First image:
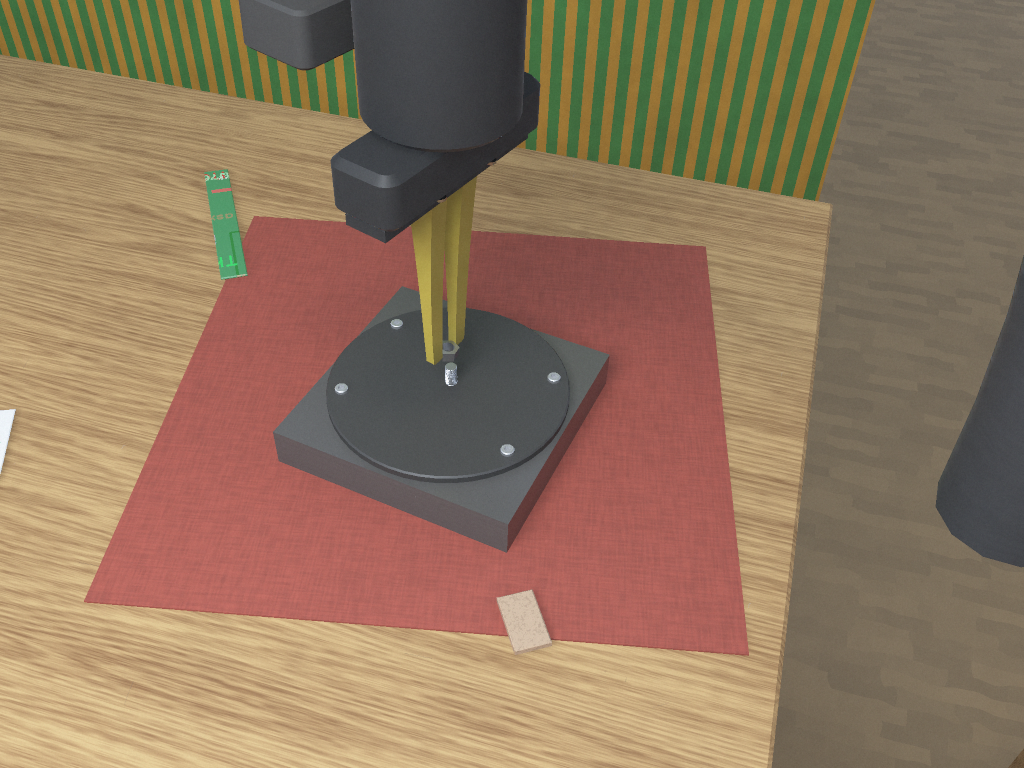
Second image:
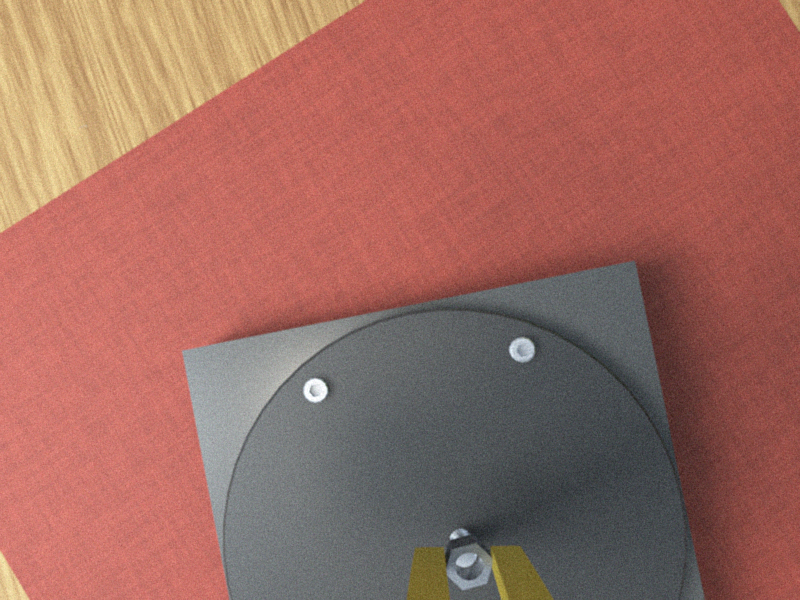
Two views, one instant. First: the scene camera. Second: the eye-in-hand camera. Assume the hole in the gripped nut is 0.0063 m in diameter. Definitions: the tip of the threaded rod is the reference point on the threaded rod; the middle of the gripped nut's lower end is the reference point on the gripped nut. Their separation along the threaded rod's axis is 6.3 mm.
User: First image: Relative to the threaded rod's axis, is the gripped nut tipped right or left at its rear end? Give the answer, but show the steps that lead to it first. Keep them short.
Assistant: Leading end at (447,354)
10 mm back along its center line: (449,339)
If it were straight, that would be at (446,339)
The difference has a component of 2.4 px right
At about 2.12 px/mm, that's 2.4 / 2.12 = 1.1 mm
Its rear end leans asin(1.1 / 10) = 6° that way, so its leading end points left
Final answer: right
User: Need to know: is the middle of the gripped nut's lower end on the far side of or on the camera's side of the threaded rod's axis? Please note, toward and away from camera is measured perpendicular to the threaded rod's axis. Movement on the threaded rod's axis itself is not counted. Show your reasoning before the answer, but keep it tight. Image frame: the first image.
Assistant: The first image: leading end at (447,354), threaded rod at (450,366)
The second image: leading end at (465,555), threaded rod at (464,555)
Let g be the gap along the axis, d the offset away from the first image's camera, and s the offset to the right in the first image
s ≈ -1.8 mm
In the first image it looks 5.5 mm out along the axis: 0.73 g + 0.69 d = 5.5
In the second image it looks 0.4 mm across the axis (right is positive): 0.88 d + 0.48 s = 0.4
Solving: g = 6.2 mm, d = 1.4 mm
Final answer: far side
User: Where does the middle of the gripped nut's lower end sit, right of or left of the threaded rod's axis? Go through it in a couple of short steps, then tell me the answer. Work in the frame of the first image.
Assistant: Leading end at (447,354), threaded rod at (450,366)
Gap along the axis ≈ 6.3 mm
Pushed straight on, it lands at (447,364)
Its miss has a component of 3.7 px left
Scale that way ≈ 2.07 px/mm
Offset = 3.7 / 2.07 = 1.8 mm
Final answer: left
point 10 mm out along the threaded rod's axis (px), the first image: (450,351)
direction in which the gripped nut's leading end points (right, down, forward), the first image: [-0.14, 0.71, 0.69]
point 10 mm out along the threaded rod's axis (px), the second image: (467,572)
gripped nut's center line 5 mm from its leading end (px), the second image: (469,566)
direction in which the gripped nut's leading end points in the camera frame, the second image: [-0.05, -0.07, 1.00]
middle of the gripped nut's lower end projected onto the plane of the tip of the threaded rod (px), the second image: (463,545)
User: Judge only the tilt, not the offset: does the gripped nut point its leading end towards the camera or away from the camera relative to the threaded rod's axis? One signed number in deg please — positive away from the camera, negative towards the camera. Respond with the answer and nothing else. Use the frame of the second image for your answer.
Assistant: -6
